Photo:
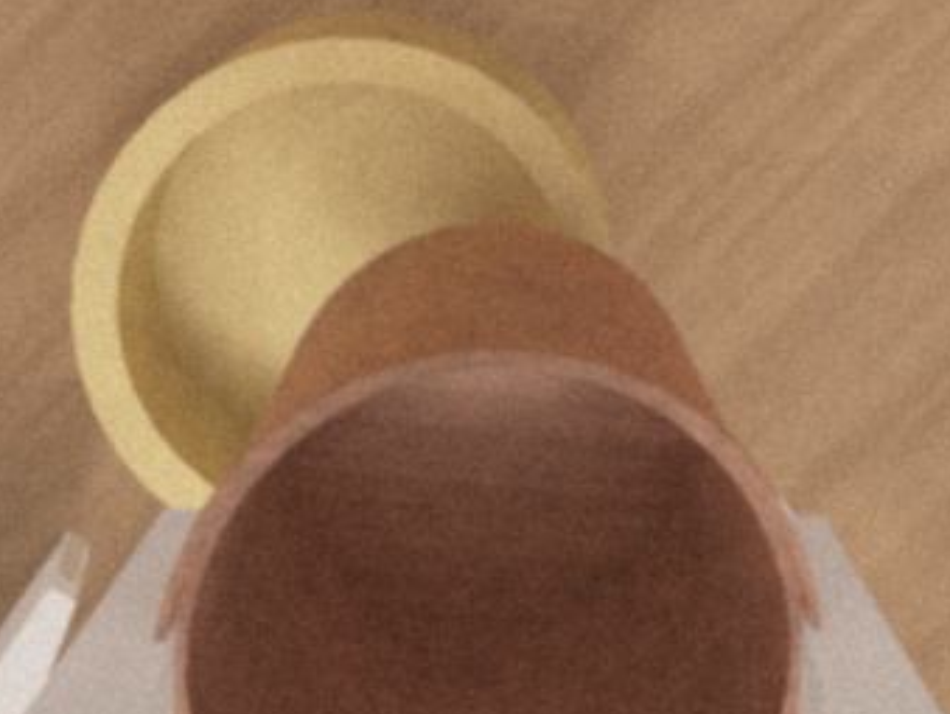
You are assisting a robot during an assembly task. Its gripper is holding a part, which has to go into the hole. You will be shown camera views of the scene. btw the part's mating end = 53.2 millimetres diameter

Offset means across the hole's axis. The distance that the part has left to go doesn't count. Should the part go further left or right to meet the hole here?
left
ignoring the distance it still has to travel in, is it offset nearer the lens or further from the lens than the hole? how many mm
further from the lens, 3.7 mm
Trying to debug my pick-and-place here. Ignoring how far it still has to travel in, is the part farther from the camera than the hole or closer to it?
Farther
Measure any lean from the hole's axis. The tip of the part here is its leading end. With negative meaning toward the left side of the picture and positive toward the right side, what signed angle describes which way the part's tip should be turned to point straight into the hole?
+2°
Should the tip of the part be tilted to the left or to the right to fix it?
The tip should be tilted to the right.
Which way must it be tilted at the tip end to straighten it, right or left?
right
